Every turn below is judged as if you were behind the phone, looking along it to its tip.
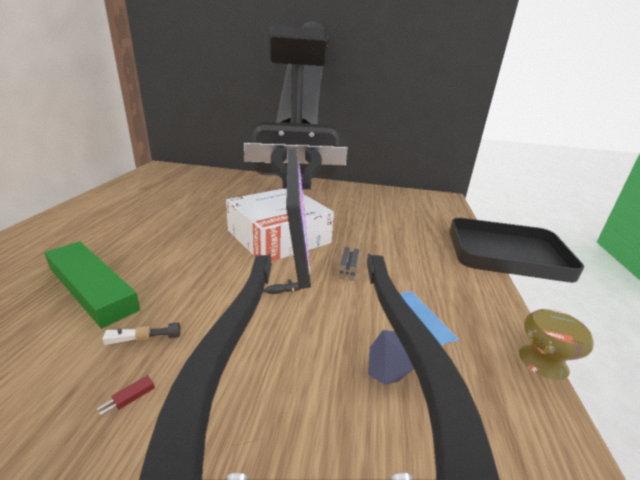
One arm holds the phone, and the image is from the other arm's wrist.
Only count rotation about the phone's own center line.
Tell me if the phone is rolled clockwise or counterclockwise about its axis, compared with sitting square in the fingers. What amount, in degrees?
9° clockwise
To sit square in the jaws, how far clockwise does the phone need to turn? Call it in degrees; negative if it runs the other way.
-9
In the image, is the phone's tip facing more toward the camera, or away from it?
Toward
